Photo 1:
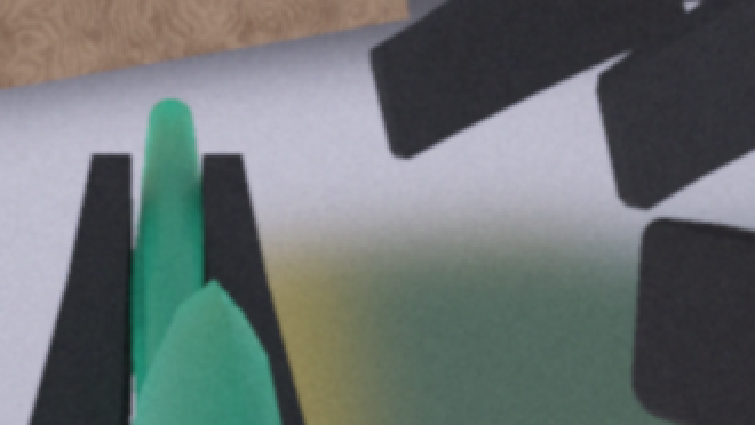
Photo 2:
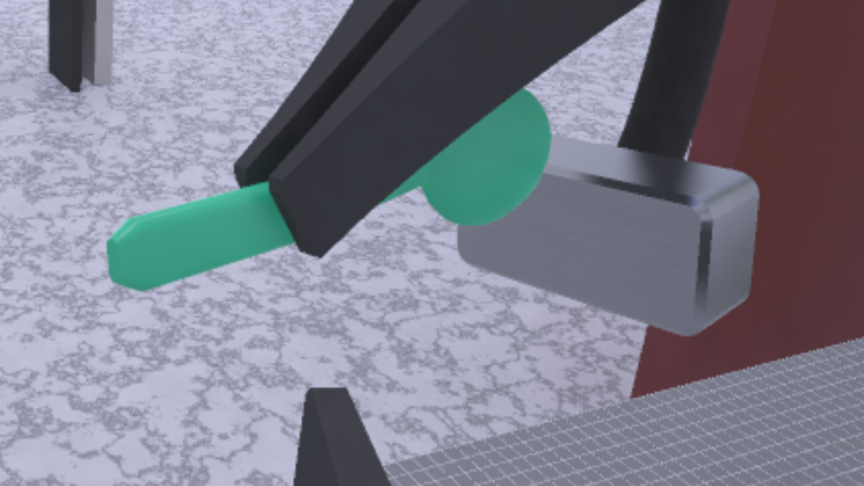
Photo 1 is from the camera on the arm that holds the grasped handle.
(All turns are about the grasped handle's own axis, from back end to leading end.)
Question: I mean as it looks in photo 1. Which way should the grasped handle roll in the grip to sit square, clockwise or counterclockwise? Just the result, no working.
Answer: counterclockwise
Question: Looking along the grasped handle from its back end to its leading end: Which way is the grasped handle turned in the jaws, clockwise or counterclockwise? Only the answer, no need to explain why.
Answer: clockwise
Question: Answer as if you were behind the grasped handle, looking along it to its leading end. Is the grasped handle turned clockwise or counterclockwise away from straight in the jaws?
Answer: clockwise
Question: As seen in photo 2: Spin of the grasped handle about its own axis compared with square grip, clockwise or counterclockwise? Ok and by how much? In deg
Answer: 7° counterclockwise
